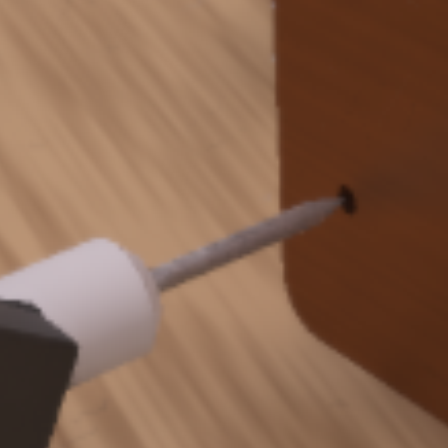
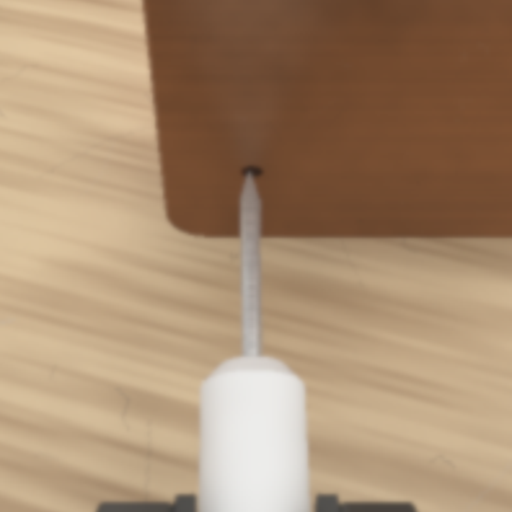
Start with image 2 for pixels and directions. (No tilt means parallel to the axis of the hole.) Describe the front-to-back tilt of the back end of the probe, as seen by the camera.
Leaning away from the camera

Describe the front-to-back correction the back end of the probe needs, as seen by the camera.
Leaning toward the camera

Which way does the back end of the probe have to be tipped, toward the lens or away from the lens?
Toward the lens
